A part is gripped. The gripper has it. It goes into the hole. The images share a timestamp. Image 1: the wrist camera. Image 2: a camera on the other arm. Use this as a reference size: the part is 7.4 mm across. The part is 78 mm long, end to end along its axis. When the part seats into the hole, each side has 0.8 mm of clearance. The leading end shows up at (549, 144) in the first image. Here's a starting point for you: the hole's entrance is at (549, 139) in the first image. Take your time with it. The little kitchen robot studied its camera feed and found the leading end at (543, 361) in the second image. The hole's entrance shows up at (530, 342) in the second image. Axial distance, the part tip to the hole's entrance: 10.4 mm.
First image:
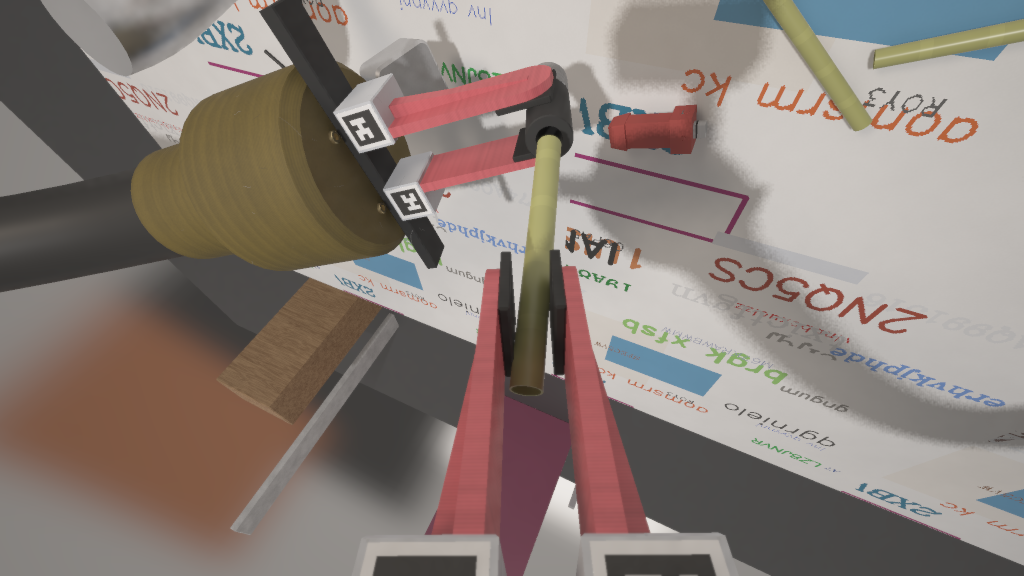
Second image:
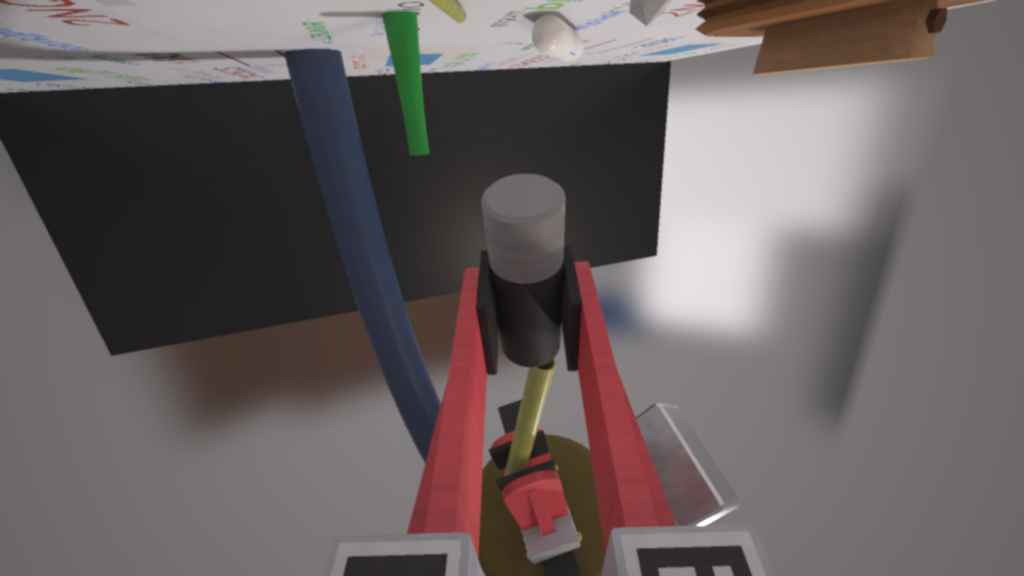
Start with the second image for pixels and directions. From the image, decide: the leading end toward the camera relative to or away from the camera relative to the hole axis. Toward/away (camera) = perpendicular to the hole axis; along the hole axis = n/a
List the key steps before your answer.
The second image: leading end at (543, 361), hole at (530, 342)
The first image: leading end at (549, 144), hole at (549, 139)
Let g be the gap along the axis, d the offset away from the second image's camera, and s the offset to the right in the second image
s ≈ 3.4 mm
In the second image it looks 5.5 mm out along the axis: 0.59 g - 0.81 d + 0.02 s = 5.5
In the first image it looks 0.0 mm across the axis (right is positive): 0.97 d - 0.25 s = 0.0
Solving: g = 10.4 mm, d = 0.9 mm
Answer: away

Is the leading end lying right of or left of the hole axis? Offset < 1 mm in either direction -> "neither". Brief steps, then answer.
Leading end at (543, 361), hole at (530, 342)
Gap along the axis ≈ 10.4 mm
Pushed straight in, it lands at (543, 340)
Its miss has a component of 12.4 px right
Scale that way ≈ 3.65 px/mm
Offset = 12.4 / 3.65 = 3.4 mm
Answer: right

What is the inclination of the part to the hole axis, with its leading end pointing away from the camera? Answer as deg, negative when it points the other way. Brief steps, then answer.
Leading end at (543, 361)
50 mm back along its center line: (520, 452)
If it were straight, that would be at (544, 435)
The difference has a component of 17.9 px toward the camera
At about 2.63 px/mm, that's 17.9 / 2.63 = 6.8 mm
Its rear end leans asin(6.8 / 50) = 8° that way, so its leading end points away from the camera
Answer: 8

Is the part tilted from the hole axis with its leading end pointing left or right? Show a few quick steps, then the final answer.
Leading end at (543, 361)
50 mm back along its center line: (520, 452)
If it were straight, that would be at (544, 435)
The difference has a component of 24.8 px left
At about 2.69 px/mm, that's 24.8 / 2.69 = 9.2 mm
Its rear end leans asin(9.2 / 50) = 11° that way, so its leading end points right
Answer: right
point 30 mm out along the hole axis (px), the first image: (550, 190)
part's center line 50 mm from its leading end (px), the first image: (536, 281)
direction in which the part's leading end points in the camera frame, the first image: [0.11, -0.86, 0.51]
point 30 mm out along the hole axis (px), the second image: (533, 397)
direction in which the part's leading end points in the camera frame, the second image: [0.12, -0.77, -0.62]
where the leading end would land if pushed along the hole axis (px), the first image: (548, 129)
